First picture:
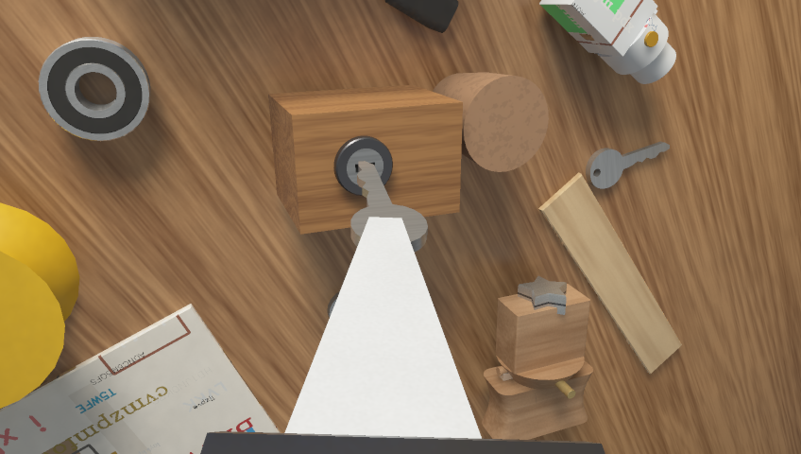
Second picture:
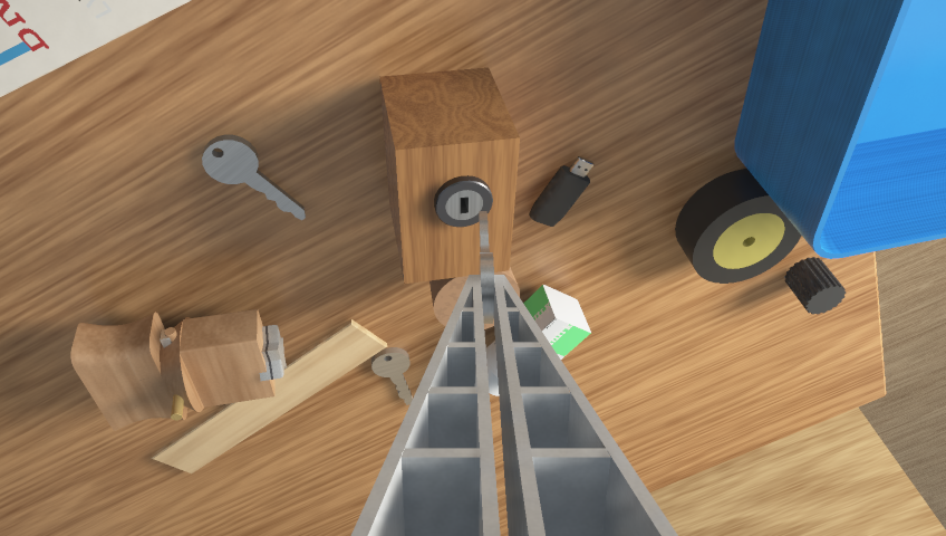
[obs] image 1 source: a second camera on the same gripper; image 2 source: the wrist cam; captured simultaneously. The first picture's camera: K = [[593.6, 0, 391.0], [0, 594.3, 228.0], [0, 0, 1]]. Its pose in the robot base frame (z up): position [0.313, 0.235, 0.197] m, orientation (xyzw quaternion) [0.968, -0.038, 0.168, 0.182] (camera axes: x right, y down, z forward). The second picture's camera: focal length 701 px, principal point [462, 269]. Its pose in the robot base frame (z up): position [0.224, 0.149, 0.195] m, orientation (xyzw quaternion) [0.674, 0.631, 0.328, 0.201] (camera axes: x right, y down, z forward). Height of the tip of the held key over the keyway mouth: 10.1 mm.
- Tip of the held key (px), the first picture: [361, 164]
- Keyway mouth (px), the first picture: [365, 167]
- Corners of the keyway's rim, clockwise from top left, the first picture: [355, 164], [374, 162], [375, 170], [355, 172]
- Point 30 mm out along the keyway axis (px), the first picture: [398, 194]
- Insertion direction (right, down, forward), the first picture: [-0.34, -0.34, 0.88]
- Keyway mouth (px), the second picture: [464, 205]
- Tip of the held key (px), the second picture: [482, 213]
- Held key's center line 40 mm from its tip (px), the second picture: [486, 296]
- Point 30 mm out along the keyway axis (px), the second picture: [484, 269]
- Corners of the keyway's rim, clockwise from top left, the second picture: [460, 197], [468, 196], [468, 212], [460, 213]
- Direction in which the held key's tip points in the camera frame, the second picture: [0.00, -0.61, 0.79]
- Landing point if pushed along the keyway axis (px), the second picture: [476, 193]
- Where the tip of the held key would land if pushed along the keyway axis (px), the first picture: [352, 156]

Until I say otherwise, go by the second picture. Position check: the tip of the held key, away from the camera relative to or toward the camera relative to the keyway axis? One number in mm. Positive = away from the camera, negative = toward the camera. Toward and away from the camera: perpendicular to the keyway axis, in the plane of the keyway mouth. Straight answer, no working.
-3

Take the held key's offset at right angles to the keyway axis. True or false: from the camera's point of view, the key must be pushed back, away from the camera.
True

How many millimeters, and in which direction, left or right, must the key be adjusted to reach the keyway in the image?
5 mm, left

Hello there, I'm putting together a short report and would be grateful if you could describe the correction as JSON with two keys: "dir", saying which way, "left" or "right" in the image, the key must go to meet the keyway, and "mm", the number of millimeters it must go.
{"dir": "left", "mm": 5}

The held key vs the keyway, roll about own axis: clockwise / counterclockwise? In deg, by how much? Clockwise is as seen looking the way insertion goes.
0°

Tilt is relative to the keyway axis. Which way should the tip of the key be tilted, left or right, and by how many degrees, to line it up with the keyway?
Left, 9 degrees

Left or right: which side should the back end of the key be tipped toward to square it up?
Right

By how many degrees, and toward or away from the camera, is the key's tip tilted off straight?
9 degrees, away from the camera.

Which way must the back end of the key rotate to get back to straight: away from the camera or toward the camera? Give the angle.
Away from the camera, 9°
